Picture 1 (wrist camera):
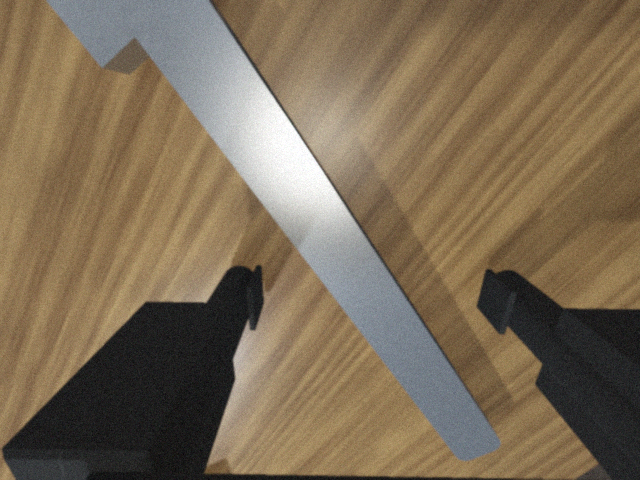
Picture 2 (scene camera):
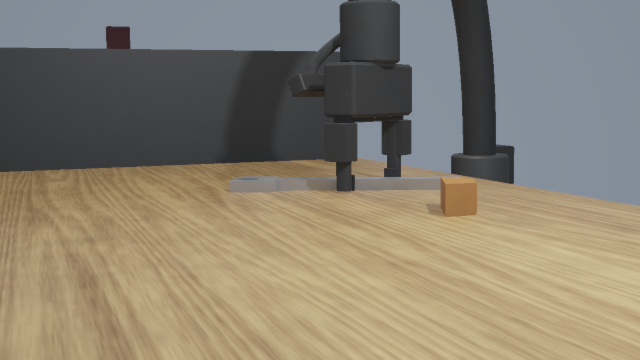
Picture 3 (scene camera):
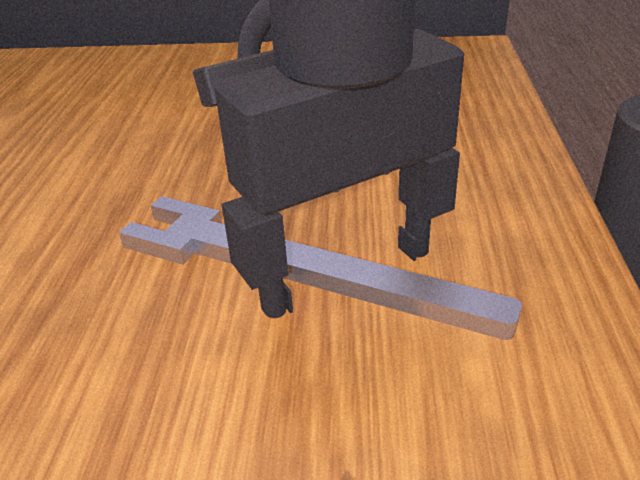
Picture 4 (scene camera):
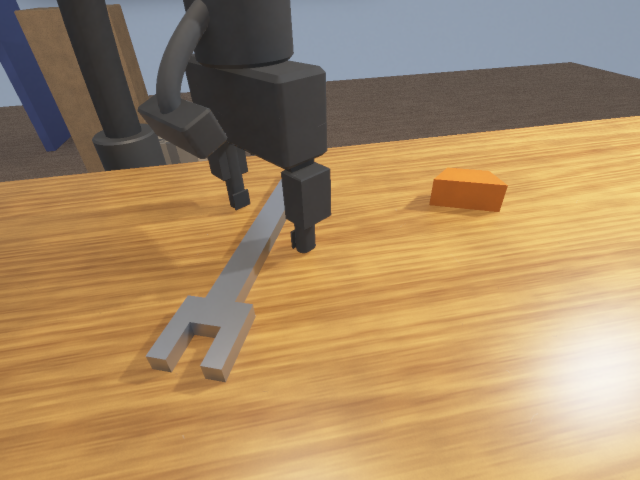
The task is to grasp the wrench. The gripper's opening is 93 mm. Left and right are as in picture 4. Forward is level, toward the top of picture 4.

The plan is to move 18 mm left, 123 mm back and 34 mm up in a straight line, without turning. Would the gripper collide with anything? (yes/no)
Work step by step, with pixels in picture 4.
Path of the gripper's tip: [269, 224] to [214, 286]
Height above the table: 3 mm to 37 mm
Nothing is in the way.
Answer: no
